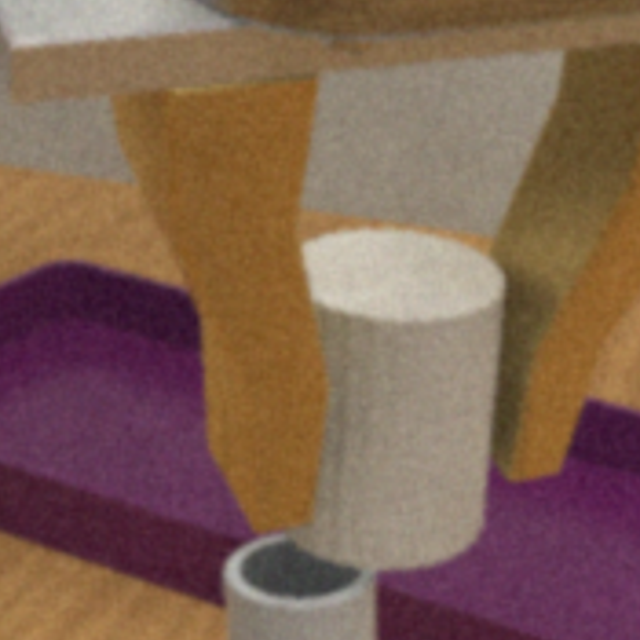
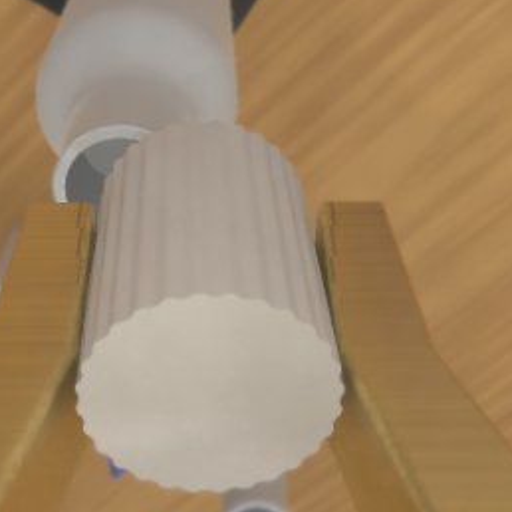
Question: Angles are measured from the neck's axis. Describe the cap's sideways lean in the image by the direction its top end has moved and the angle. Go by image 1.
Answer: Right, 3°
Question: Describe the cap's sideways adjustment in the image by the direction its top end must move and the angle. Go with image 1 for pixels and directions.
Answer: Left, 3°
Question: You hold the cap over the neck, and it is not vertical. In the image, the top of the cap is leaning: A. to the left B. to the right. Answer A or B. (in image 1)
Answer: B
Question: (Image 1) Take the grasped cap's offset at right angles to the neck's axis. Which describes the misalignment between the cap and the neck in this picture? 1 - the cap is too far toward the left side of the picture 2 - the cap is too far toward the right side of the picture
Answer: 2
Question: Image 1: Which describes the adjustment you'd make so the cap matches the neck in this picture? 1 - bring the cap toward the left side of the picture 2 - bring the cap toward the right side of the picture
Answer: 1
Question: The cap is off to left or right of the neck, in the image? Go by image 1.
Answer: Right
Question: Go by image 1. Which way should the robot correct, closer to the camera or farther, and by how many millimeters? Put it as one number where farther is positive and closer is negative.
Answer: -3.7 mm
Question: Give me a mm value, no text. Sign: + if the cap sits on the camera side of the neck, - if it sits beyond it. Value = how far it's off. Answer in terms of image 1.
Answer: -3.7
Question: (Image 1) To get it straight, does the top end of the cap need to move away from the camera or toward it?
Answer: Away
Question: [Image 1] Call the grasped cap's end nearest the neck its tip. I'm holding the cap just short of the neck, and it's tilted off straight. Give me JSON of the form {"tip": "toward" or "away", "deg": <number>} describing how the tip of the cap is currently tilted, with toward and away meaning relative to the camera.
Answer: {"tip": "away", "deg": 3}
